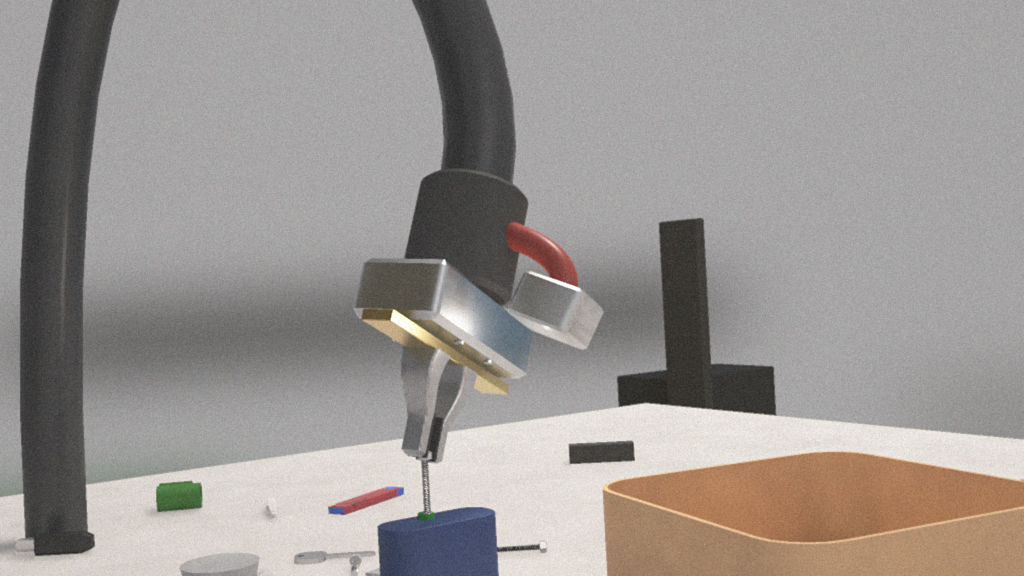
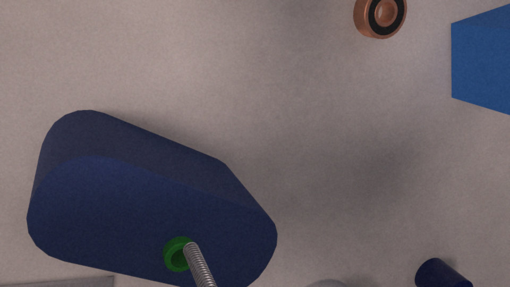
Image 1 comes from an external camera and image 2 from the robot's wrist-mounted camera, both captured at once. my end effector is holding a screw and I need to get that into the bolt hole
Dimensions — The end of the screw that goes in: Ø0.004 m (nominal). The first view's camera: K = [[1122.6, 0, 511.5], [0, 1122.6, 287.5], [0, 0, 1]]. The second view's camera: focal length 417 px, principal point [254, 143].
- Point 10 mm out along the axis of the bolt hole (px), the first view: [424, 492]
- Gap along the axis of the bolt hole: 0 mm
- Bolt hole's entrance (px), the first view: [425, 512]
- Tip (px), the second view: [190, 248]
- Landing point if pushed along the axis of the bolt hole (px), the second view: [190, 248]
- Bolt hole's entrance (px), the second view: [181, 258]
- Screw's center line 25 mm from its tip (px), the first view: [424, 464]
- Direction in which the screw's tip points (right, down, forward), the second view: [-0.37, -0.33, 0.87]
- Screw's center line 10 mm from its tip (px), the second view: [201, 272]
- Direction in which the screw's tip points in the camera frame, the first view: [0.05, 1.00, 0.01]
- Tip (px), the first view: [427, 513]
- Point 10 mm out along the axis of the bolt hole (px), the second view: [191, 283]
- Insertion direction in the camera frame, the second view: [-0.37, -0.33, 0.87]
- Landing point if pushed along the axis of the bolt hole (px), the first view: [427, 513]
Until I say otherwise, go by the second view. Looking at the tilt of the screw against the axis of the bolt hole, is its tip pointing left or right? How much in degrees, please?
0.0°
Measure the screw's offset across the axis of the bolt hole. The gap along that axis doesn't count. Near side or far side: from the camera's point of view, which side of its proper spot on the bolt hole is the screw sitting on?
Near side
